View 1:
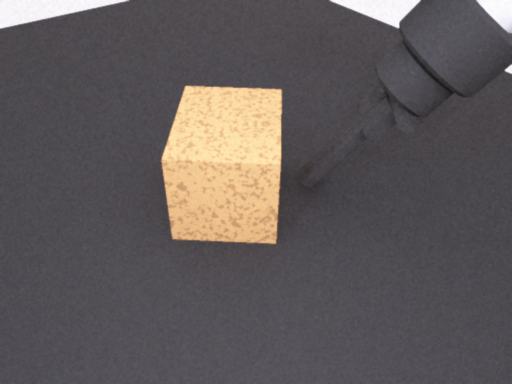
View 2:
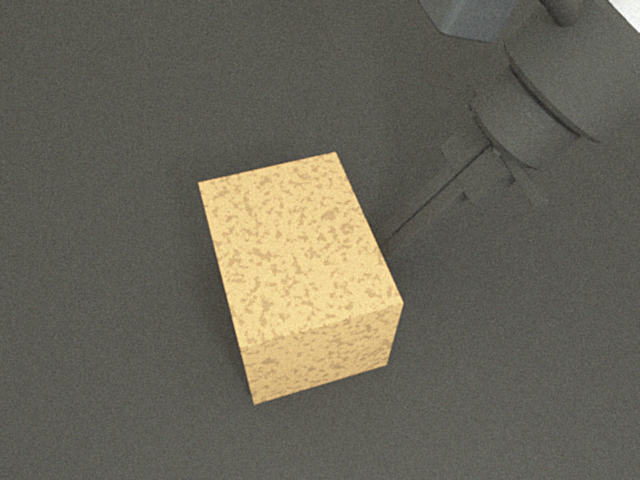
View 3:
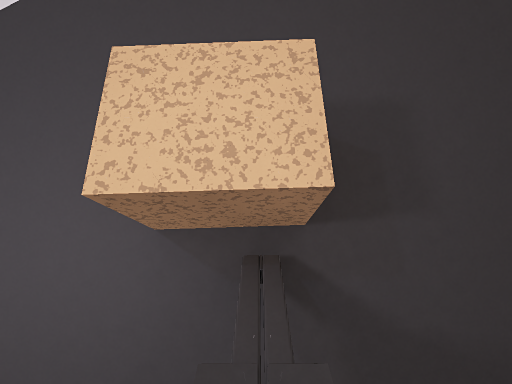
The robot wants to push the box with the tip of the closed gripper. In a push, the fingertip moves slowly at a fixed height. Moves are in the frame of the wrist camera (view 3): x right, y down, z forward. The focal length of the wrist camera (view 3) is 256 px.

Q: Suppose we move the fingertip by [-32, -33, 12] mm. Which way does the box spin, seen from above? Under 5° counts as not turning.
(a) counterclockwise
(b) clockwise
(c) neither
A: b

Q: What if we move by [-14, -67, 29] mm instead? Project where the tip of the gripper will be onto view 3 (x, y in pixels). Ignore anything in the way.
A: [240, 159]
